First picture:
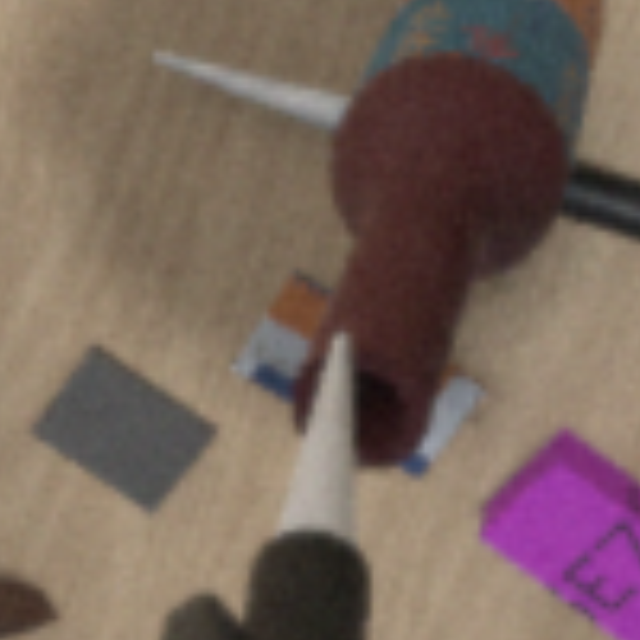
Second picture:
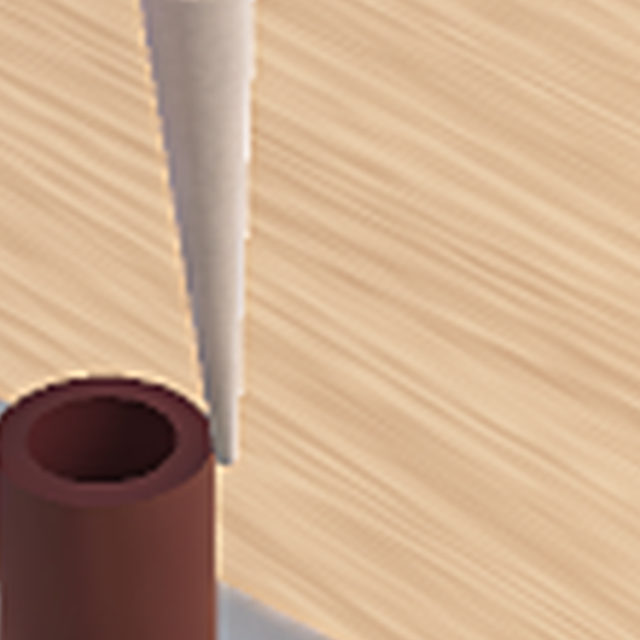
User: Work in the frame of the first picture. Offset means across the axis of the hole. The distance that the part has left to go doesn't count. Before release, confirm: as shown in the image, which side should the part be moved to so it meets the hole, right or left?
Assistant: Right

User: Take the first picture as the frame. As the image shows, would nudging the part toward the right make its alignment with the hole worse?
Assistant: No

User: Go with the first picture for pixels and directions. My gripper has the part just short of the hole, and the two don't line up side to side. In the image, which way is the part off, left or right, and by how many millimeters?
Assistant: Left, 4.2 mm

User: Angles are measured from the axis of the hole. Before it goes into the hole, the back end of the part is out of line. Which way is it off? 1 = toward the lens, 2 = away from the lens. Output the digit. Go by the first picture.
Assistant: 1

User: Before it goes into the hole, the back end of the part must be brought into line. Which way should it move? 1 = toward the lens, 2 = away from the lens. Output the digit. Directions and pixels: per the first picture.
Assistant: 2

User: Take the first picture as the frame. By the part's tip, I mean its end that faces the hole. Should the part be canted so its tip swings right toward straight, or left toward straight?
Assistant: Right

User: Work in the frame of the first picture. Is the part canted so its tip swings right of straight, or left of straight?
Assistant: Left

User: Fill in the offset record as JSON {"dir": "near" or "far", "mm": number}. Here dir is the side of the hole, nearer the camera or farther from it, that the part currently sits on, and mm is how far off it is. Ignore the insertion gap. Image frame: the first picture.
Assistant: {"dir": "near", "mm": 7.5}
